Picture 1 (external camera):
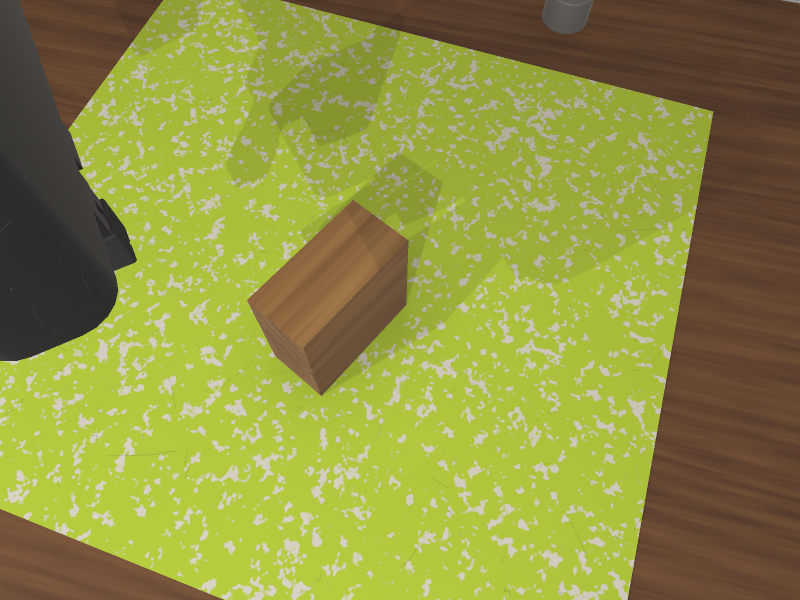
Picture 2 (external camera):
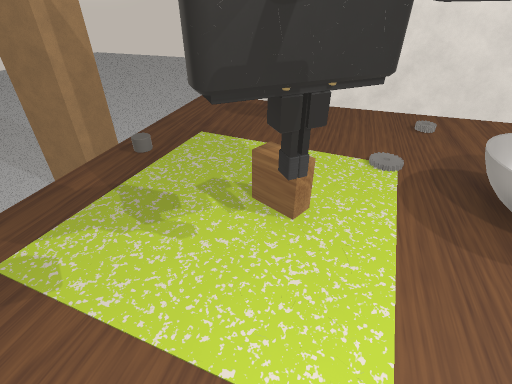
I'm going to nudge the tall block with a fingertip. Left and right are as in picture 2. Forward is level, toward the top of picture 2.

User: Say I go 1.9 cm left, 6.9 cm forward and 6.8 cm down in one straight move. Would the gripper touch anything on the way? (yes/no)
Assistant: yes
